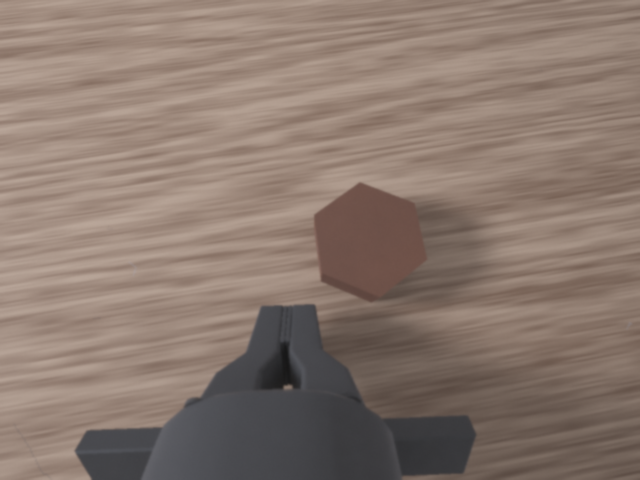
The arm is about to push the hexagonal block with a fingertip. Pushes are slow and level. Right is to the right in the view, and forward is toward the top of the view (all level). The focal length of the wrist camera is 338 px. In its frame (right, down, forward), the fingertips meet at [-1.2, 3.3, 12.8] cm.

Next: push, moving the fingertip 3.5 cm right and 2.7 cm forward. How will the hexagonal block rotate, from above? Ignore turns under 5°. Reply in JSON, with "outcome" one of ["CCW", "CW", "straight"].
{"outcome": "CCW"}
